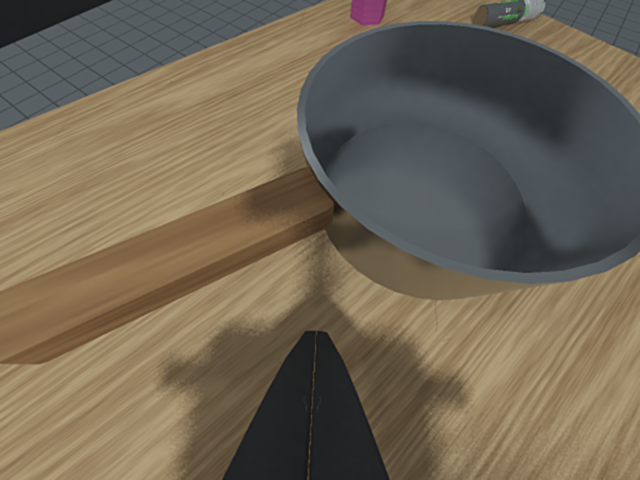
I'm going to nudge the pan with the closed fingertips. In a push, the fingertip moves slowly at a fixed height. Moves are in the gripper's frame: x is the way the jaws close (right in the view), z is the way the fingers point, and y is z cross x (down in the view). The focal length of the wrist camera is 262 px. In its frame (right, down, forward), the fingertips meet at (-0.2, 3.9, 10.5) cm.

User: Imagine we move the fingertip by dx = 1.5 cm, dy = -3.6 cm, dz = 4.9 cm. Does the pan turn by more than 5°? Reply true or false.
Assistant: true
